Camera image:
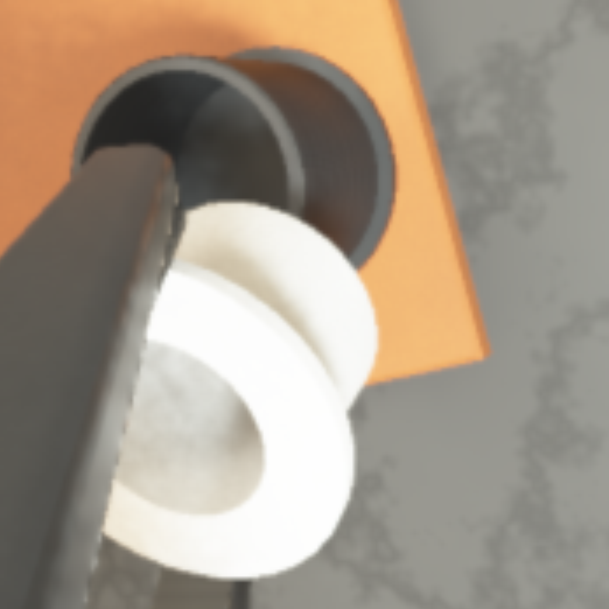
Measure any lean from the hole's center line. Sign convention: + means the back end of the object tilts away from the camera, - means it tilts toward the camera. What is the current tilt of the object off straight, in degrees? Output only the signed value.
+7
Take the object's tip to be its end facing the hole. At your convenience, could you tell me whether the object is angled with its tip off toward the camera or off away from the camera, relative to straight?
Toward
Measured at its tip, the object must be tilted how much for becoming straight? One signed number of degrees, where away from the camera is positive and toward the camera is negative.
+7°
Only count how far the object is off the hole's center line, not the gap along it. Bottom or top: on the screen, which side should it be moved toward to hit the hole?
top
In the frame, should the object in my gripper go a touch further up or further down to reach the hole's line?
up
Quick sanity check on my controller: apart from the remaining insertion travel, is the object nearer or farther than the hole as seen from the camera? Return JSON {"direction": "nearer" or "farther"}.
{"direction": "nearer"}
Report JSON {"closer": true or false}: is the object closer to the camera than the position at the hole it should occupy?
{"closer": true}
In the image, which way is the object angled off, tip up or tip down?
Tip up
